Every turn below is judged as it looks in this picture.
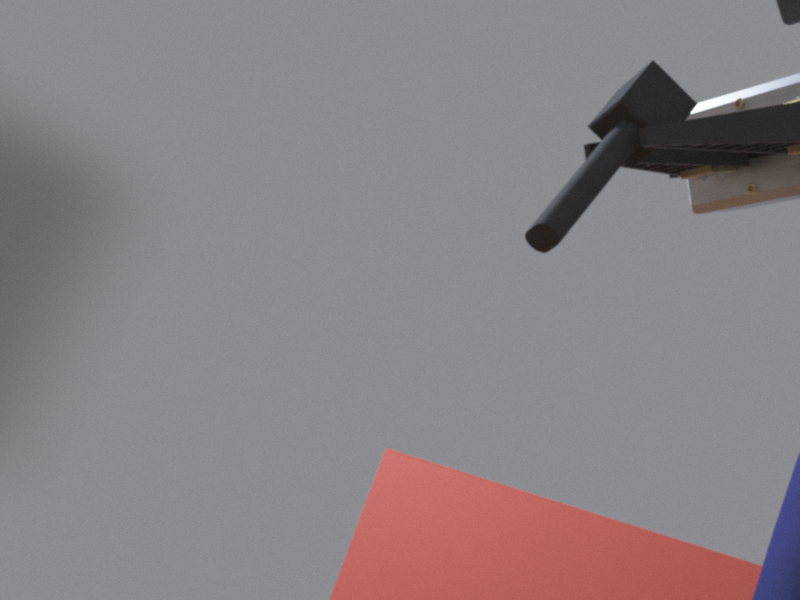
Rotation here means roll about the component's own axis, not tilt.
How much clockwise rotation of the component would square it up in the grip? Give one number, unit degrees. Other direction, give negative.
17
